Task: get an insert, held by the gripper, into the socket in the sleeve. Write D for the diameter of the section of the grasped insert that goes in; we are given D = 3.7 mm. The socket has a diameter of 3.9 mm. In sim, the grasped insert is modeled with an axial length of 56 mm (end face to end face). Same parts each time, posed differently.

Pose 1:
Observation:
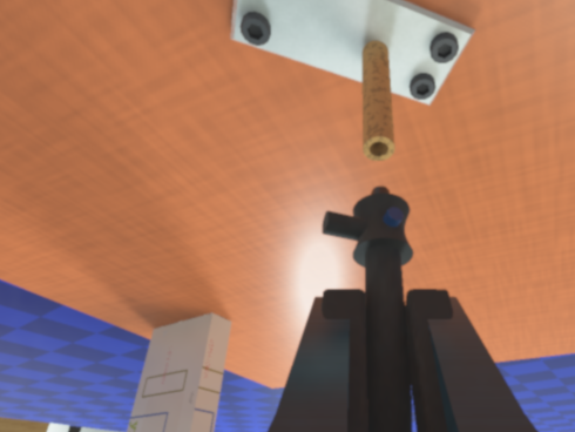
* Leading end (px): [380, 191]

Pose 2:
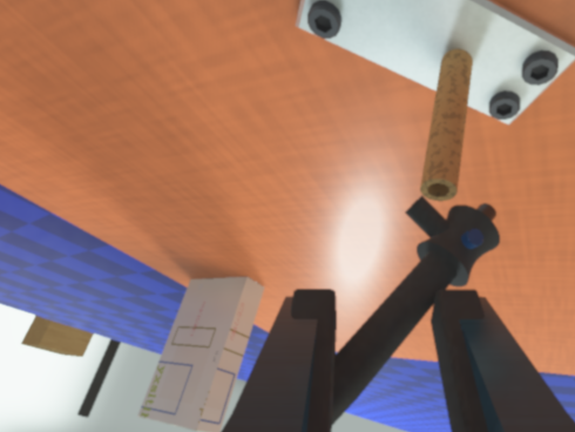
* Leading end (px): [488, 210]

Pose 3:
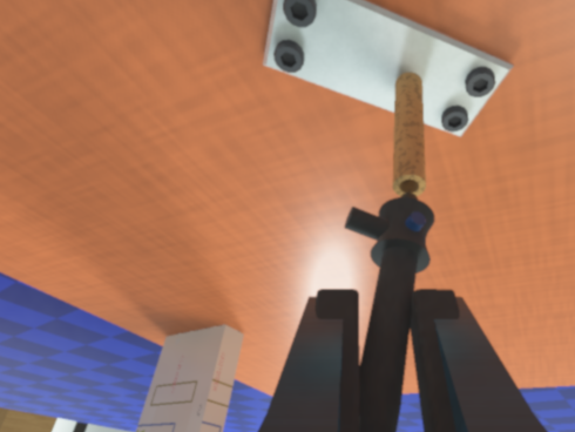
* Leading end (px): [409, 198]
